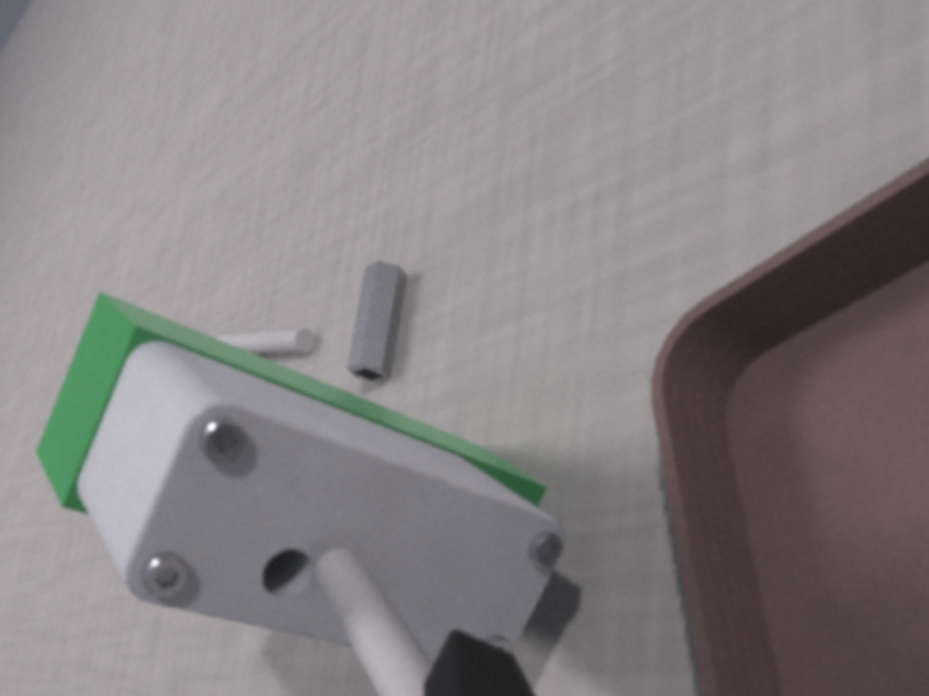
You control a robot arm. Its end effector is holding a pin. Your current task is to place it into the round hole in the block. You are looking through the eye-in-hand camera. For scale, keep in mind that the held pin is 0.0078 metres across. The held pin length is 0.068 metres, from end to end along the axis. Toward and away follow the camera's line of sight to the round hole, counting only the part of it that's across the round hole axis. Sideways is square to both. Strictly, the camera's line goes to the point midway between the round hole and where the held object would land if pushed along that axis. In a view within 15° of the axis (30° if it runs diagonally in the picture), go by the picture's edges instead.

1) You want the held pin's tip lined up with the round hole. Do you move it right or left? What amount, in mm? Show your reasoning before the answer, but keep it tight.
Leading end at (337, 570), round hole at (287, 573)
Gap along the axis ≈ 1.7 mm
Pushed straight in, it lands at (333, 565)
Its miss has a component of 39.3 px right
Scale that way ≈ 6.29 px/mm
Offset = 39.3 / 6.29 = 6.2 mm
Answer: 6.2 mm left
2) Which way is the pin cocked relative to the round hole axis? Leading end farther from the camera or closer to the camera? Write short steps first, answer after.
If it were straight, the pin would be seen about 36° from end-on
It's seen about 32° from end-on
Its back end leans 36 - 32 = 4° closer to the camera, so its leading end points farther from the camera
Answer: Farther
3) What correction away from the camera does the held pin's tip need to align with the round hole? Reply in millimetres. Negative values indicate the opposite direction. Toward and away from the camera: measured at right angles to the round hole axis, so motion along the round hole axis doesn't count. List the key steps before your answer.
Leading end at (337, 570), round hole at (287, 573)
Gap along the axis ≈ 1.7 mm
Pushed straight in, it lands at (333, 565)
Its miss has a component of 25.0 px farther from the camera
Scale that way ≈ 5.13 px/mm
Offset = 25.0 / 5.13 = 4.9 mm
Answer: -4.9
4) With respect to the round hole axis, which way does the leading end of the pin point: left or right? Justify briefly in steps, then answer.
Leading end at (337, 570)
30 mm back along its center line: (398, 669)
If it were straight, that would be at (426, 663)
The difference has a component of 24.9 px left
At about 7.41 px/mm, that's 24.9 / 7.41 = 3.4 mm
Its back end leans asin(3.4 / 30) = 7° that way, so its leading end points right
Answer: Right
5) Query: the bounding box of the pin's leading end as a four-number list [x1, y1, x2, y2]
[314, 548, 361, 591]
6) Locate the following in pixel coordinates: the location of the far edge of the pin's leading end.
(351, 585)
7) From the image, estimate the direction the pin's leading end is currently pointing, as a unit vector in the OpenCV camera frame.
[-0.37, -0.40, 0.84]
